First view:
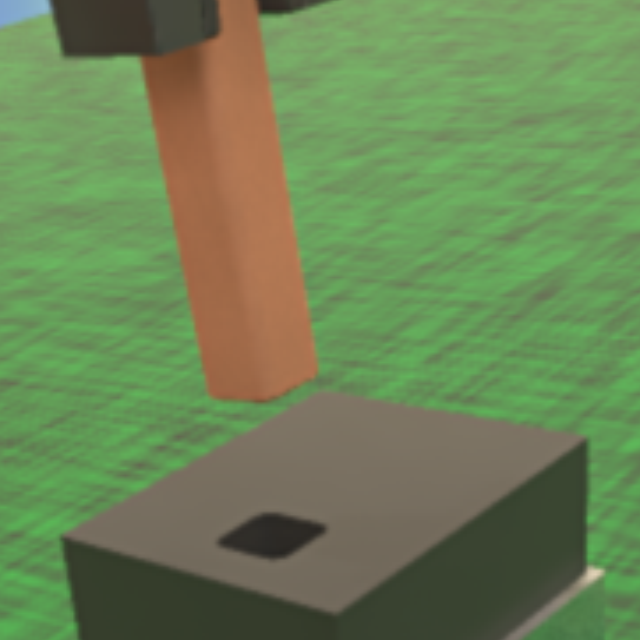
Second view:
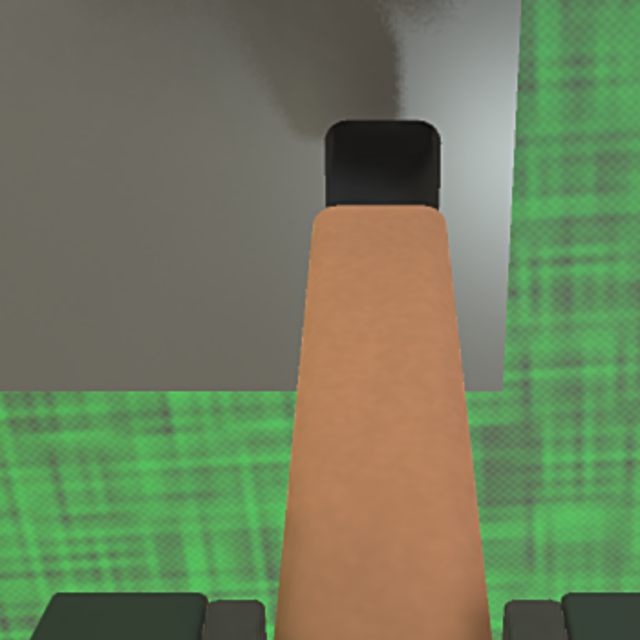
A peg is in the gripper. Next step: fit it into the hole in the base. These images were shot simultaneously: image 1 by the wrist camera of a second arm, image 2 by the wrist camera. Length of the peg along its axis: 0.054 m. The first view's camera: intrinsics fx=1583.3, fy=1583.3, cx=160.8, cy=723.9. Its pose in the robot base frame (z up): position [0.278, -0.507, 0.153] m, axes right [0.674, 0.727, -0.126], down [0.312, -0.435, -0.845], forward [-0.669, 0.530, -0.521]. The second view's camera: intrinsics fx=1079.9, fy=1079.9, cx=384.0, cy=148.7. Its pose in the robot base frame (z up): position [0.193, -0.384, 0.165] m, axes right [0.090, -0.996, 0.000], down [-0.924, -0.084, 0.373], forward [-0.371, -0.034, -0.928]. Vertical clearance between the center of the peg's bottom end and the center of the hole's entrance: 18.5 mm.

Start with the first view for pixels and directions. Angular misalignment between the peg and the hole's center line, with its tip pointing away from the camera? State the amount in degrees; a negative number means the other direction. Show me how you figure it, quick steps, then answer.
Tip at [264, 387]
30 mm back along its center line: [212, 110]
If it were straight, that would be at [237, 109]
The difference has a component of 3.7 px farther from the camera
At about 1.9 px/mm, that's 3.7 / 1.9 = 1.9 mm
Its tail end leans asin(1.9 / 30) = 4° that way, so its tip points closer to the camera
Final answer: -4
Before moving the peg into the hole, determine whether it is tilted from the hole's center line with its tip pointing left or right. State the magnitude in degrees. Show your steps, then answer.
Tip at [264, 387]
30 mm back along its center line: [212, 110]
If it were straight, that would be at [237, 109]
The difference has a component of 25.3 px left
At about 9.67 px/mm, that's 25.3 / 9.67 = 2.6 mm
Its tail end leans asin(2.6 / 30) = 5° that way, so its tip points right
Final answer: Right, 5°
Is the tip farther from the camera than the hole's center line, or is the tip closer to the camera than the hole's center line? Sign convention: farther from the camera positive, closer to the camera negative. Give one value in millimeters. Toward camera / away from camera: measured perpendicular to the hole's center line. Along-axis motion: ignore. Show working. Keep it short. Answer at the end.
The first view: tip at [264, 387], hole at [271, 535]
The second view: tip at [379, 258], hole at [382, 174]
Let g be the gap along the axis, d the offset away from the first view's camera, and s the offset to the right in the first view
s ≈ 0.8 mm
In the first view it looks 16.6 mm out along the axis: 0.91 g + 0.42 d = 16.6
In the second view it looks -0.2 mm across the axis (right is positive): -0.75 d - 0.66 s = -0.2
Solving: g = 18.4 mm, d = -0.4 mm
Final answer: -0.4
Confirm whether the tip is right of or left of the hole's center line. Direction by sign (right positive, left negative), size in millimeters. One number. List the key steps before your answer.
Tip at [264, 387], hole at [271, 535]
Gap along the axis ≈ 18.5 mm
Pushed straight in, it lands at [278, 536]
Its miss has a component of 6.5 px right
Scale that way ≈ 8.42 px/mm
Offset = 6.5 / 8.42 = 0.8 mm
Final answer: 0.8
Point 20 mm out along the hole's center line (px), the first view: [256, 374]
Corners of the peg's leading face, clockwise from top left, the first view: [208, 399], [258, 372], [320, 375], [269, 403]
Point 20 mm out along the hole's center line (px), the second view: [382, 277]
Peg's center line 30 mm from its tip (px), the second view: [382, 578]
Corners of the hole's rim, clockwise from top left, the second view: [323, 119], [441, 119], [439, 226], [326, 226]
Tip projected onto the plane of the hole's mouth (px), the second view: [380, 165]
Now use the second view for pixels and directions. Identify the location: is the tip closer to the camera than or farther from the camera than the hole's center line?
Closer
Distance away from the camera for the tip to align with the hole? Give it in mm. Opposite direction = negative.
0.9
